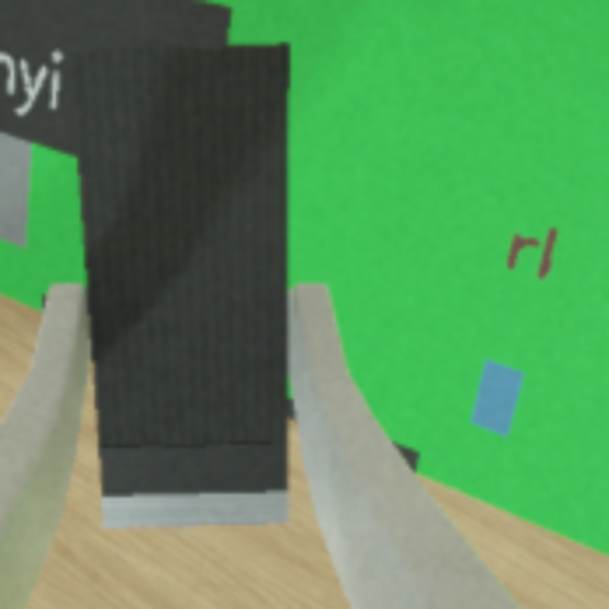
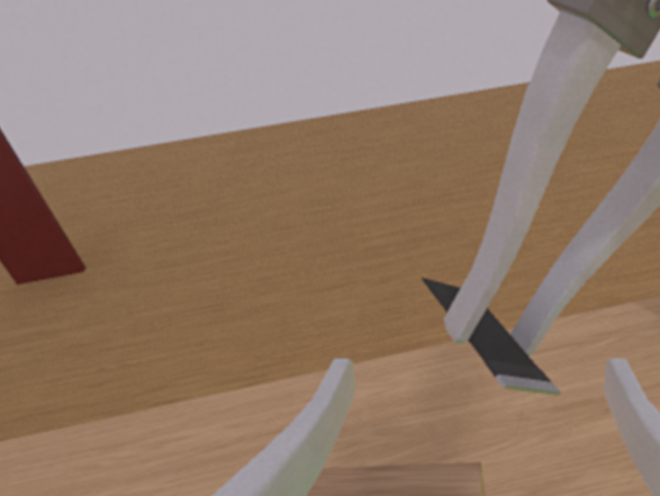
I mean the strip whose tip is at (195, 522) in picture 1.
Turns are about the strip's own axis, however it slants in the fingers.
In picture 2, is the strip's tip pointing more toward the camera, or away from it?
Toward
